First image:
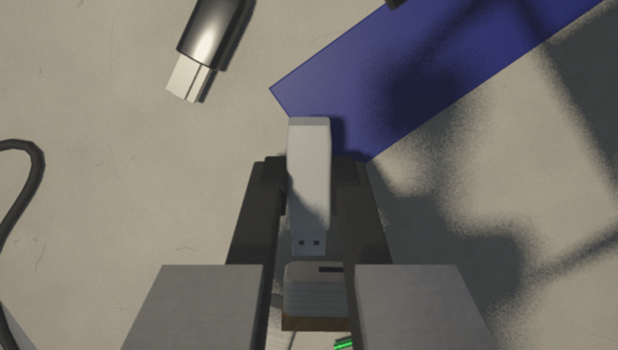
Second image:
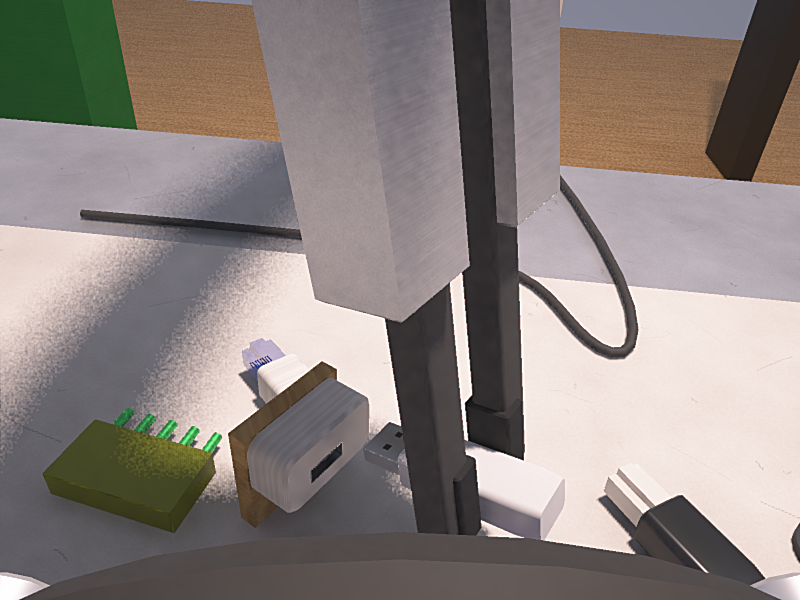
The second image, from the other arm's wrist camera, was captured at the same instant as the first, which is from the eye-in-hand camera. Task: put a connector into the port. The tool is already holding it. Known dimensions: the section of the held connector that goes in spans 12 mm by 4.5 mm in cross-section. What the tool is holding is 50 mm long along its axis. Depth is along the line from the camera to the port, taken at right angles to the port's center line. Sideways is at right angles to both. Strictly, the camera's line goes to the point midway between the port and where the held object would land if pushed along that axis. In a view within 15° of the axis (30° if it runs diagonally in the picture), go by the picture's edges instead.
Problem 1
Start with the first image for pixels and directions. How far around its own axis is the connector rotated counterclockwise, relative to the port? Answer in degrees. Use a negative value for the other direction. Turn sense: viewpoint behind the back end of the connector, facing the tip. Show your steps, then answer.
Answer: Across its tip, its midline runs from (292, 252) to (325, 252)
Matched to the port, that would run from (292, 252) to (325, 252)
So it's rolled about 0°
Final answer: 0
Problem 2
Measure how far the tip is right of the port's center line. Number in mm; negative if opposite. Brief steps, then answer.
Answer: Tip at (308, 252), port at (335, 269)
Gap along the axis ≈ 9.0 mm
Pushed straight in, it lands at (308, 275)
Its miss has a component of 26.5 px left
Scale that way ≈ 2.66 px/mm
Offset = 26.5 / 2.66 = 10.0 mm
Final answer: -10.0
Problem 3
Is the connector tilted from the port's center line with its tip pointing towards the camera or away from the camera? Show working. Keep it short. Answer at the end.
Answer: If it were straight, the connector would be seen about 68° from end-on
It's seen about 57° from end-on
Its back end leans 68 - 57 = 11° towards the camera, so its tip points away from the camera
Final answer: Away
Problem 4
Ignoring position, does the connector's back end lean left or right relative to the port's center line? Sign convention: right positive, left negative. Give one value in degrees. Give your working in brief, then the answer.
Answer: Tip at (308, 252)
30 mm back along its center line: (308, 177)
If it were straight, that would be at (310, 172)
The difference has a component of 0.5 px left
At about 2.89 px/mm, that's 0.5 / 2.89 = 0.2 mm
Its back end leans asin(0.2 / 30) = 0° that way
Final answer: 0
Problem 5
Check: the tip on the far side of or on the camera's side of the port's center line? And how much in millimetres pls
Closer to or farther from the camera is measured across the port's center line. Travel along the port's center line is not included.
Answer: 6.1 mm to the camera's side
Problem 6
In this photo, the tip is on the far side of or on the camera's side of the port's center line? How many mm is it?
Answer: 6.1 mm to the camera's side
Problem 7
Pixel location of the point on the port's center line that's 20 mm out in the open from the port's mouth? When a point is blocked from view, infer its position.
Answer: (336, 219)
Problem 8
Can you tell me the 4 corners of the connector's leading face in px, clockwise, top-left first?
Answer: (292, 249), (325, 249), (325, 256), (292, 256)
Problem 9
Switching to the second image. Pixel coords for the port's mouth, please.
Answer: (327, 462)
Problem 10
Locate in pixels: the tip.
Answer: (377, 440)
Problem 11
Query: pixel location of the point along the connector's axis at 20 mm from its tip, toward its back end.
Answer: (440, 465)
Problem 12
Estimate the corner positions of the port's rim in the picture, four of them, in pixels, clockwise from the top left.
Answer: (311, 470), (341, 442), (341, 454), (311, 482)
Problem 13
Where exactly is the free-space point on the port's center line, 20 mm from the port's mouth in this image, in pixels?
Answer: (386, 500)
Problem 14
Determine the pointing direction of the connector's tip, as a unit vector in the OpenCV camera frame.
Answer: [-0.81, -0.19, 0.55]
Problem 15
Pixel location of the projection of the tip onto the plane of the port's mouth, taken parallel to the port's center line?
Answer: (351, 425)
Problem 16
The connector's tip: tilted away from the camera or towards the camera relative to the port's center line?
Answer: Away
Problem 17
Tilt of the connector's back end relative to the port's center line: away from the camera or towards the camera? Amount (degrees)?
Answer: 9° towards
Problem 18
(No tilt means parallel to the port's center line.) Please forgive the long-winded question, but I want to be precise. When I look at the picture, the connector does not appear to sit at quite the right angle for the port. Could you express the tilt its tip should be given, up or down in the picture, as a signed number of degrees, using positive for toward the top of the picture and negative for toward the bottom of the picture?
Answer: +7°
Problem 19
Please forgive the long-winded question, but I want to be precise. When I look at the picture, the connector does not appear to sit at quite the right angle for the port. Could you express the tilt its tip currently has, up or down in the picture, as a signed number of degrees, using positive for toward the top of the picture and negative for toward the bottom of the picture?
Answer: -7°
